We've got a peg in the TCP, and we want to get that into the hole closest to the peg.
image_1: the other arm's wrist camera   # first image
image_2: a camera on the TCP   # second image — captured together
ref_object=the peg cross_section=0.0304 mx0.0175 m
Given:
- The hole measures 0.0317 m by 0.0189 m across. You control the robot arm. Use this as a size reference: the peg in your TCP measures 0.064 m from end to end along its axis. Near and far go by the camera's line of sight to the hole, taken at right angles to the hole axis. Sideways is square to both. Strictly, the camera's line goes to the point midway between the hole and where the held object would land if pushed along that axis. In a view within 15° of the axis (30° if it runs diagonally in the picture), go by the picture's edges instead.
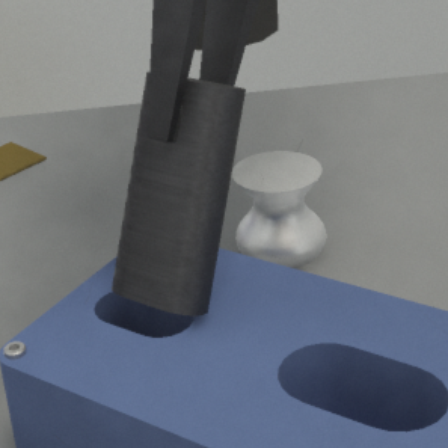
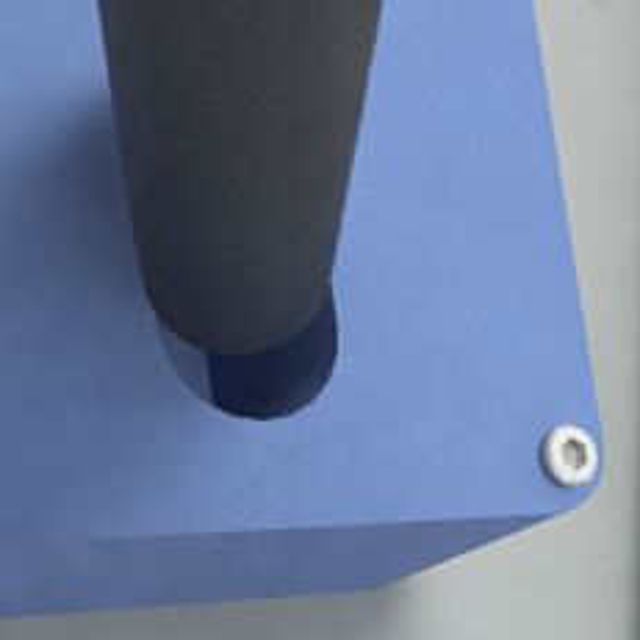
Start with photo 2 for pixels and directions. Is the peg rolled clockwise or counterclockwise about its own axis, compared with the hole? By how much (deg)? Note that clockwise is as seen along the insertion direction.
1° counterclockwise
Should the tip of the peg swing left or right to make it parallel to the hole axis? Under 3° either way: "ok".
Left
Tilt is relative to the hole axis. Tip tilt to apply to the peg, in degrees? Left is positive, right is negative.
+16°
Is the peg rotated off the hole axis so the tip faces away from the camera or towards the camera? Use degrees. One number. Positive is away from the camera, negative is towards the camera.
18
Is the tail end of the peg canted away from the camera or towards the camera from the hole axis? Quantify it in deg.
18° towards
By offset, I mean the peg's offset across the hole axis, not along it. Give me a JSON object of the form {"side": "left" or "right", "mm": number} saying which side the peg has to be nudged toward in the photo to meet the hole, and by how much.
{"side": "right", "mm": 4.9}
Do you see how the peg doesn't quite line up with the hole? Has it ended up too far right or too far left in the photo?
It's ended up too far left.
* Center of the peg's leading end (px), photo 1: (159, 299)
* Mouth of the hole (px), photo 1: (143, 312)
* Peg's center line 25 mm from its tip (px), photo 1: (173, 215)
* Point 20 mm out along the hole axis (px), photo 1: (136, 253)
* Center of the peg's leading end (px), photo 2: (224, 192)
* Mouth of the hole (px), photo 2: (239, 255)
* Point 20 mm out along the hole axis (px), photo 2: (342, 153)
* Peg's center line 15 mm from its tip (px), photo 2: (224, 109)
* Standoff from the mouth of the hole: 3.9 mm
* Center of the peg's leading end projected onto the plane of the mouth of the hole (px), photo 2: (207, 210)
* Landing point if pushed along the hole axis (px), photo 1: (160, 311)
